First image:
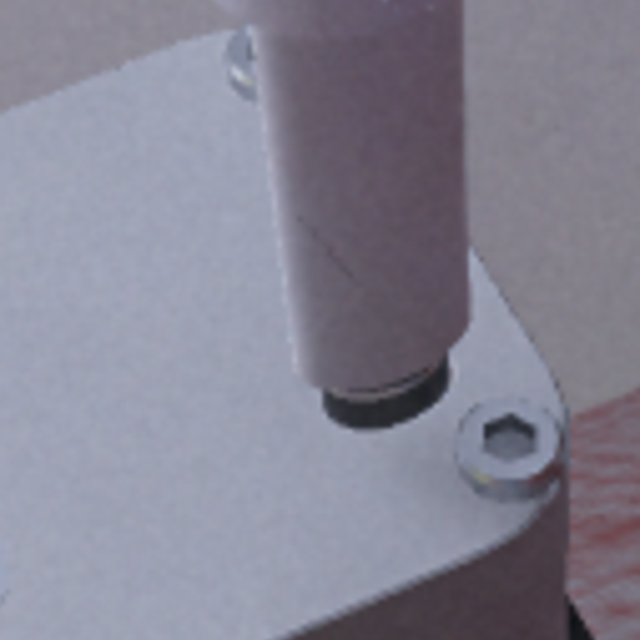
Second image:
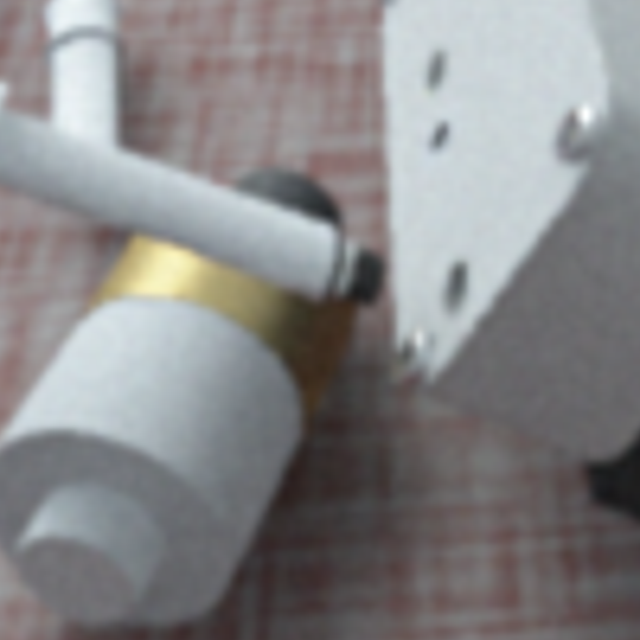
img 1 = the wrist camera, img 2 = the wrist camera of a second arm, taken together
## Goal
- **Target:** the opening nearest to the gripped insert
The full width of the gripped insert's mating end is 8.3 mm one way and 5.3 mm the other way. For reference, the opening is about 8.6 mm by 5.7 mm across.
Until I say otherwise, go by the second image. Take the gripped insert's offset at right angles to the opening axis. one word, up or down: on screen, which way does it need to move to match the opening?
up

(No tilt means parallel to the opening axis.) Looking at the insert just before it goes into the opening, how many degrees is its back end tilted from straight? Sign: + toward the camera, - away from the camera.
-4.4°

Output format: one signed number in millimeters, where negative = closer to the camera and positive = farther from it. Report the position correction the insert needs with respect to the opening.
-4.6

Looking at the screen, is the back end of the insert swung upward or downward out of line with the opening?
downward

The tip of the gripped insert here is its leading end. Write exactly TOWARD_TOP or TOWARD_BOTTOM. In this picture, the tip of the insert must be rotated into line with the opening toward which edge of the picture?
TOWARD_BOTTOM

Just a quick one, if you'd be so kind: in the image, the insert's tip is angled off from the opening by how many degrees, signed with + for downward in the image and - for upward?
-2.5°
